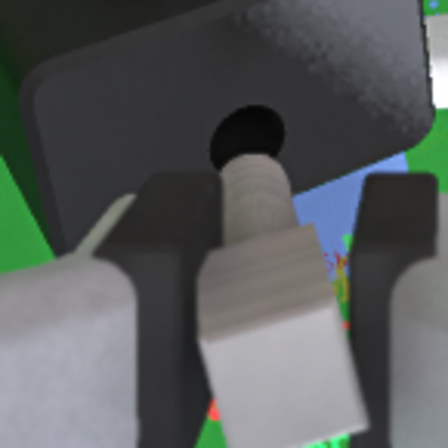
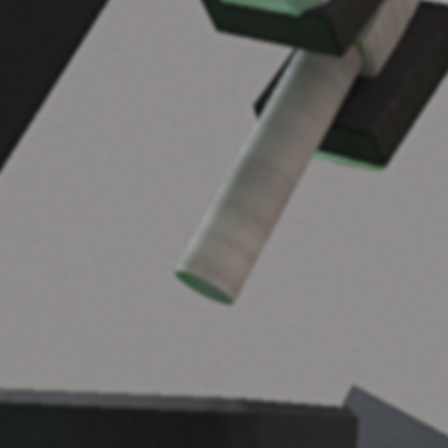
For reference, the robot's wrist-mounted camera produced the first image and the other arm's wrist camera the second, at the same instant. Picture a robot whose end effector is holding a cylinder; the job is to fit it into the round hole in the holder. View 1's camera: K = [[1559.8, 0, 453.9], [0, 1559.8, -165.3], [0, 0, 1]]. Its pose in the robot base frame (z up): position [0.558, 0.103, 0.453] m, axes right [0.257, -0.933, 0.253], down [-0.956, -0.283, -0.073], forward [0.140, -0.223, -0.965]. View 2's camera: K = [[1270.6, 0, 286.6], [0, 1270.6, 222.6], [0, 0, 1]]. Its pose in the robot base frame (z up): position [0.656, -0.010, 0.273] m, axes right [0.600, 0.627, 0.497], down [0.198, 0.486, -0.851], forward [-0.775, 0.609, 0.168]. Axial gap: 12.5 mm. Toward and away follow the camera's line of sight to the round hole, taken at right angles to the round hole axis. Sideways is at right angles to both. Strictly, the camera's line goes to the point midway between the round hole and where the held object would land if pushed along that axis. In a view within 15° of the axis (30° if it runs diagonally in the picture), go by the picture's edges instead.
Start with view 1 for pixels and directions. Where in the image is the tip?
(252, 189)

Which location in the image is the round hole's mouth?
(247, 141)

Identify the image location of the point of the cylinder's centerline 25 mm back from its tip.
(264, 261)

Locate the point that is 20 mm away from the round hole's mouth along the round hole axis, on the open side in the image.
(321, 232)

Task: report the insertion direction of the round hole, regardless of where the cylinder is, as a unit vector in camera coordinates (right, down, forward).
[-0.49, -0.31, 0.82]

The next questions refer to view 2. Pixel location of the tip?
(204, 288)

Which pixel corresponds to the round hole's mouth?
(161, 397)

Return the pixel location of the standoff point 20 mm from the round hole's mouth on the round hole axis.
(171, 217)

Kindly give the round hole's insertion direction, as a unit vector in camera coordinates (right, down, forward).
[-0.04, 0.99, -0.15]

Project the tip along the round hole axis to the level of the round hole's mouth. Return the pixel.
(198, 399)

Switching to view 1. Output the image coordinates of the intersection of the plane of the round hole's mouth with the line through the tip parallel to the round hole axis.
(209, 134)

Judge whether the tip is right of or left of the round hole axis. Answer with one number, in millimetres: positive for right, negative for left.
-2.8

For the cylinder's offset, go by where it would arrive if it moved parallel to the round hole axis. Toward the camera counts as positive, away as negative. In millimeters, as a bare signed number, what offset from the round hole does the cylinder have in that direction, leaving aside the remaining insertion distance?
4.2

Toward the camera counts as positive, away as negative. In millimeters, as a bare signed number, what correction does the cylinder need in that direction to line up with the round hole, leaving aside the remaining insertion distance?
-4.2

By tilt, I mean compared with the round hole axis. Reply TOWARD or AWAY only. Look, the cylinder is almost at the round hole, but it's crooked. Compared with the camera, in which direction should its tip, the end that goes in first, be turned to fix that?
TOWARD

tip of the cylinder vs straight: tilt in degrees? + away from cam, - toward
+25.4°

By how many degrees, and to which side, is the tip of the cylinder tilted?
6.5° to the right

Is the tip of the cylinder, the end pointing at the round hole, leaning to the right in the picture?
Yes

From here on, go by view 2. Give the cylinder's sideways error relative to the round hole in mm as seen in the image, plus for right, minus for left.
+4.1 mm
